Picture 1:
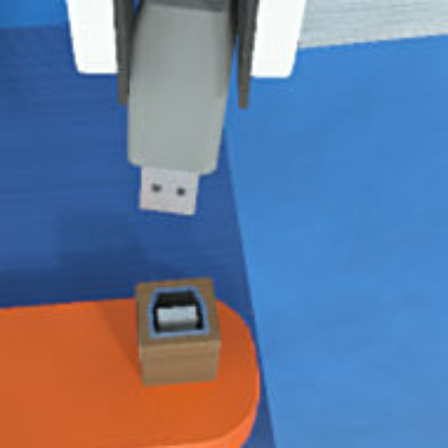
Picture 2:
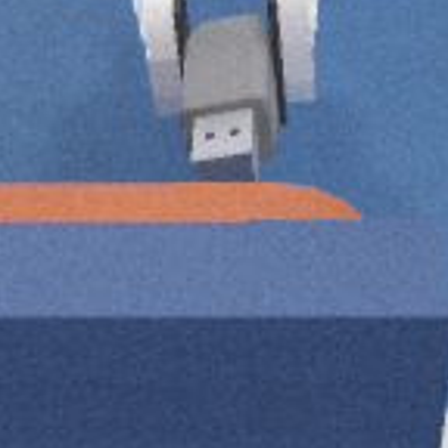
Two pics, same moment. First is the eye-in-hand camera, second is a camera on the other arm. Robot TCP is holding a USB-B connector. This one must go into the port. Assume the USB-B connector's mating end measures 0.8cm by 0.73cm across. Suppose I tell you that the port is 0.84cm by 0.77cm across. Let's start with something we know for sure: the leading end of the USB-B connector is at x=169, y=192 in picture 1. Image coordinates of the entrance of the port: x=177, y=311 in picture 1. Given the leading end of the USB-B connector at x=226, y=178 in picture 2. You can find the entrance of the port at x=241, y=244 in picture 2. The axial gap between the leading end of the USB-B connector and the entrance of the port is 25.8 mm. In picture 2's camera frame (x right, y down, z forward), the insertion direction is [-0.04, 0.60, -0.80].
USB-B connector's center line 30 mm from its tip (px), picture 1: x=183, y=51
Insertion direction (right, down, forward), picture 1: [0.00, 0.58, 0.81]
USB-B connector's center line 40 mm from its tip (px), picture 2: x=232, y=44
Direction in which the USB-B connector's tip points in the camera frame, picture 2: [-0.09, 0.60, -0.80]
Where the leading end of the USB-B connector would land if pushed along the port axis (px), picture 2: x=233, y=289
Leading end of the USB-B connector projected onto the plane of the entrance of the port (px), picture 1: x=169, y=278
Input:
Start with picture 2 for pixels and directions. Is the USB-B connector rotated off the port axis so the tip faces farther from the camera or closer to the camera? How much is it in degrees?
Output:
Closer, 1 degree
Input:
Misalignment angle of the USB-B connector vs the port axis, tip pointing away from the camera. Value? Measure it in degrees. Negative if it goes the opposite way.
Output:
-1
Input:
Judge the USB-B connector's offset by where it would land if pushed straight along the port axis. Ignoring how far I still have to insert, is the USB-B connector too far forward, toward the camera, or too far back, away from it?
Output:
It's too far back.
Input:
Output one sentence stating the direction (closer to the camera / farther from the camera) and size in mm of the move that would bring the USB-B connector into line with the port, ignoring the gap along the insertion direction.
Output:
Move it 6.3 mm closer to the camera.
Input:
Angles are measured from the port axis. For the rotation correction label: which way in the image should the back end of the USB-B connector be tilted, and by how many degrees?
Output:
Left, 3°
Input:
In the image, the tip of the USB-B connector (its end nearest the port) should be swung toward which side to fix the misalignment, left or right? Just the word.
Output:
right
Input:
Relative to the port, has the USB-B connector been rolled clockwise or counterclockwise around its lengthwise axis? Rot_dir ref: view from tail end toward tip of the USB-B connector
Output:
Clockwise
